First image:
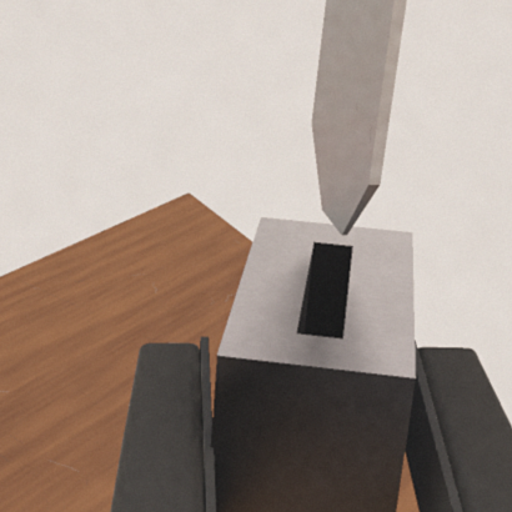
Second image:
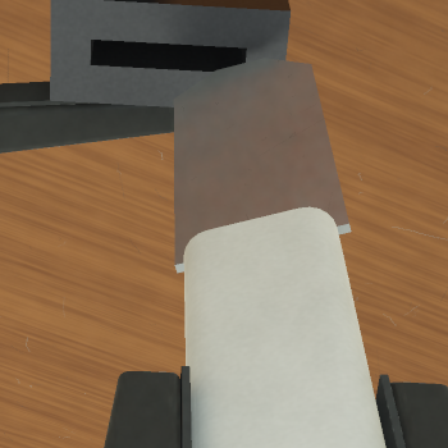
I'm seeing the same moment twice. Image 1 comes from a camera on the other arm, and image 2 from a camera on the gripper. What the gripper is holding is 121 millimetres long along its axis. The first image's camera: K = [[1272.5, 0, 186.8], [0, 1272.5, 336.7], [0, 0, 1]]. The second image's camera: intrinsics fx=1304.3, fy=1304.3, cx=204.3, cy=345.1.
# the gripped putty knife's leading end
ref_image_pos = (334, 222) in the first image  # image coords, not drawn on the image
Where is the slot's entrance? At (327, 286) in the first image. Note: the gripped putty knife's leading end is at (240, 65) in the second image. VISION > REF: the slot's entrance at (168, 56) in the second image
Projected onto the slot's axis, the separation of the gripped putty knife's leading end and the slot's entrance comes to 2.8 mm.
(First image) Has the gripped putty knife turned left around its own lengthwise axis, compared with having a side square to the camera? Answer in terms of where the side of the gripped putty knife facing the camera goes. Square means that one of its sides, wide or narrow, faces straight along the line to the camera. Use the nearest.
no

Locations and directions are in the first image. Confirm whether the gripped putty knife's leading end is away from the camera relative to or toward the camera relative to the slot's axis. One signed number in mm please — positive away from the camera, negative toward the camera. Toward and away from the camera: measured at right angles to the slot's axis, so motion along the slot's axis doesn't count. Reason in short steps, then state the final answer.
The first image: tip at (334, 222), slot at (327, 286)
The second image: tip at (240, 65), slot at (168, 56)
Let g be the gap along the axis, d the offset away from the first image's camera, and s the offset to the right in the first image
s ≈ 0.0 mm
In the first image it looks 7.0 mm out along the axis: 0.93 g + 0.37 d = 7.0
In the second image it looks 11.7 mm across the axis (right is positive): 1.0 d - 0.03 s = 11.7
Solving: g = 2.9 mm, d = 11.7 mm
Answer: 11.7

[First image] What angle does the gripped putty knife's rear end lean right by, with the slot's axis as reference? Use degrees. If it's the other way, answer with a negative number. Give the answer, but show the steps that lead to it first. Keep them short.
Tip at (334, 222)
20 mm back along its center line: (357, 38)
If it were straight, that would be at (353, 38)
The difference has a component of 4.1 px right
At about 9.79 px/mm, that's 4.1 / 9.79 = 0.4 mm
Its rear end leans asin(0.4 / 20) = 1° that way, so its tip points left
Answer: 1

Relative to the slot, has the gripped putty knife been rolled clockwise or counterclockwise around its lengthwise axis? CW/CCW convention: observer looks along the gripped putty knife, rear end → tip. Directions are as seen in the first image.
counterclockwise
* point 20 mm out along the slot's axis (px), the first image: (348, 92)
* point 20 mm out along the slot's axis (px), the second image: (168, 103)
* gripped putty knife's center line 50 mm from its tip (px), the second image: (257, 210)
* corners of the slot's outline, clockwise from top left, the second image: (90, 39), (246, 48), (244, 73), (90, 65)
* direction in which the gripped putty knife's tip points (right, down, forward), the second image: [-0.02, -0.56, 0.83]
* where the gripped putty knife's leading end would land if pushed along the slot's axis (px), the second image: (239, 59)
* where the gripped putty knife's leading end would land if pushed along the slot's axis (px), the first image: (331, 246)
